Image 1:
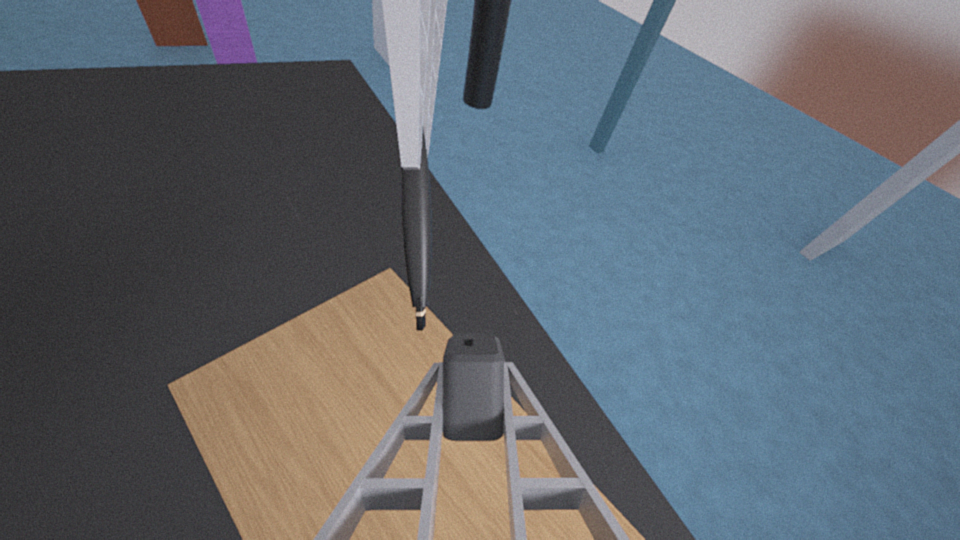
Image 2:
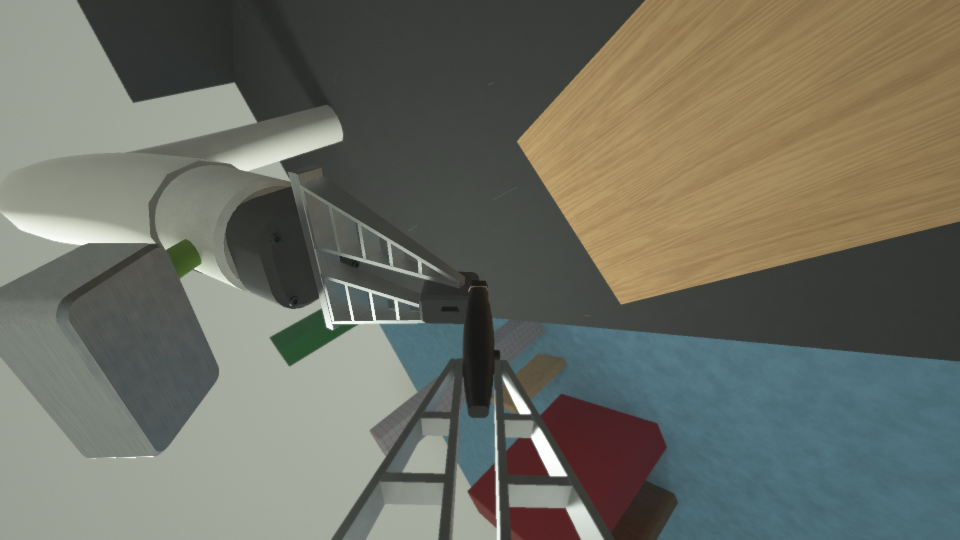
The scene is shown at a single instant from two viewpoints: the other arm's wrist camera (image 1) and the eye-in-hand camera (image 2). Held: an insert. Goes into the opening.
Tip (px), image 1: x=421, y=328
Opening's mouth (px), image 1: x=467, y=342
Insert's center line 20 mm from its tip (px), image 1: x=418, y=258
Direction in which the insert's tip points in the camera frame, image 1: [0.03, 1.00, 0.05]
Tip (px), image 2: x=478, y=282
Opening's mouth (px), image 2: x=450, y=309
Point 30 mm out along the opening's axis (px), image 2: x=442, y=364
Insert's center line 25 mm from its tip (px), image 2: x=478, y=322
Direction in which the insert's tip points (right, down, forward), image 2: [0.00, -0.48, 0.88]
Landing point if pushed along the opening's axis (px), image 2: x=478, y=280
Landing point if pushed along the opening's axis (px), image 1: x=421, y=332
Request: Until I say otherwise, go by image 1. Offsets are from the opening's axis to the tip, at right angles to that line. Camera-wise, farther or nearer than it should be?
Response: Farther
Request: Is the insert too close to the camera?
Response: No.
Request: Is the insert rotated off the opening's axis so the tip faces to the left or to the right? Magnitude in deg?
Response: 2° right
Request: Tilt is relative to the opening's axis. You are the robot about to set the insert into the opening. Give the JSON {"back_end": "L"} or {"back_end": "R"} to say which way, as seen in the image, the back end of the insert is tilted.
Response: {"back_end": "L"}
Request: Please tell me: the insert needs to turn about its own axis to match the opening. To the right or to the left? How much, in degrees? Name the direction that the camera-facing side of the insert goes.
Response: 0°
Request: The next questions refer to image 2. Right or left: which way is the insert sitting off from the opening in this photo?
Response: right
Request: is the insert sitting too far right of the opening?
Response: yes
